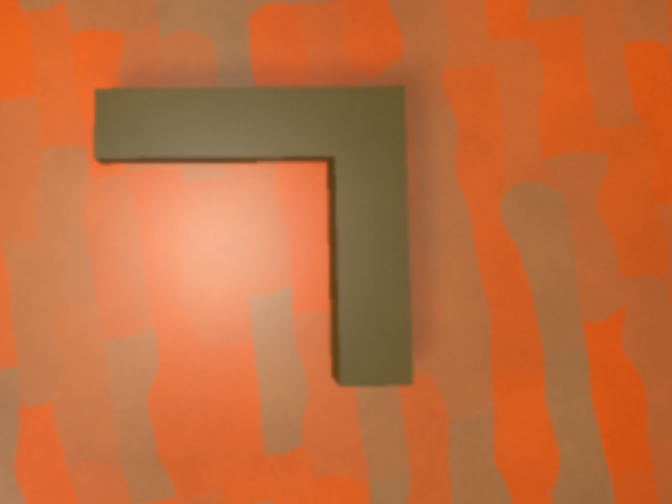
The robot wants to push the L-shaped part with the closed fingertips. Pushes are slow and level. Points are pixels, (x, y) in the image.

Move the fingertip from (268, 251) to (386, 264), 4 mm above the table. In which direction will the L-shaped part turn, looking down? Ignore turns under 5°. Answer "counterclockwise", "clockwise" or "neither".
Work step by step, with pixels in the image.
In the image, it goes mostly right.
The center of mass is at (297, 185).
The push's line passes below the center of mass.
Pushing right, below the center of mass, turns it counterclockwise.
Answer: counterclockwise
